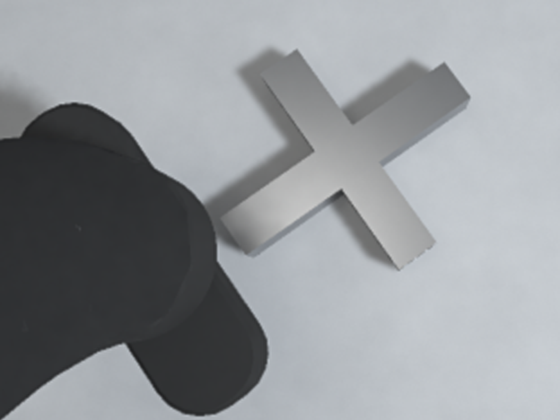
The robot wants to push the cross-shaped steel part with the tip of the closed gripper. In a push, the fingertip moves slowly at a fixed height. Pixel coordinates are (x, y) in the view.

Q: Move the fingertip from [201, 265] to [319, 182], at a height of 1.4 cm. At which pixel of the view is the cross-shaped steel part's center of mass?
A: [348, 160]

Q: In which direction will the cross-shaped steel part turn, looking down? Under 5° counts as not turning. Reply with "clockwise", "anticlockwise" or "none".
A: none
